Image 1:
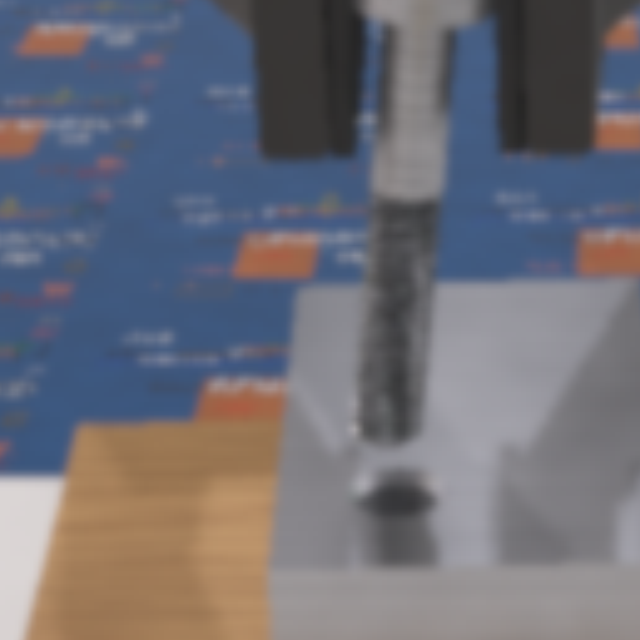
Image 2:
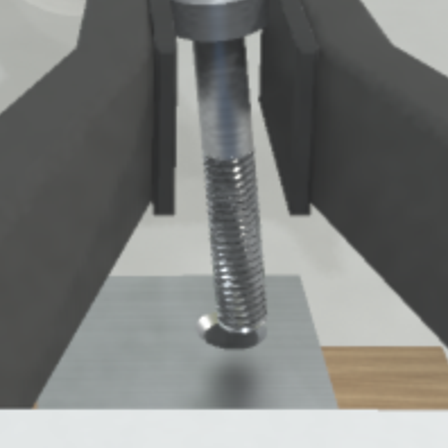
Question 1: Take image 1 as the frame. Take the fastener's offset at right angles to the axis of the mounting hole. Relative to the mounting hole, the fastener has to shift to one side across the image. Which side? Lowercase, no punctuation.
right
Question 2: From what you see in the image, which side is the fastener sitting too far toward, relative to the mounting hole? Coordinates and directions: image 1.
The left
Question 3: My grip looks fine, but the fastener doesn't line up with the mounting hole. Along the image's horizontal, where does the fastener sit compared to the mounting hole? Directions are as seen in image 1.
To the left of it.
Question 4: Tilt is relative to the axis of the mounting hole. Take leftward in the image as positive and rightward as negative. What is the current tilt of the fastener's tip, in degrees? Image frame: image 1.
6°
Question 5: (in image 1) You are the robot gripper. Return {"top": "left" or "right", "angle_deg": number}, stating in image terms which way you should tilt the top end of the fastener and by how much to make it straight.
{"top": "left", "angle_deg": 6}
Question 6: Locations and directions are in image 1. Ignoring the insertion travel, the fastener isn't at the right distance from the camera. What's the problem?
It's too far from the camera.
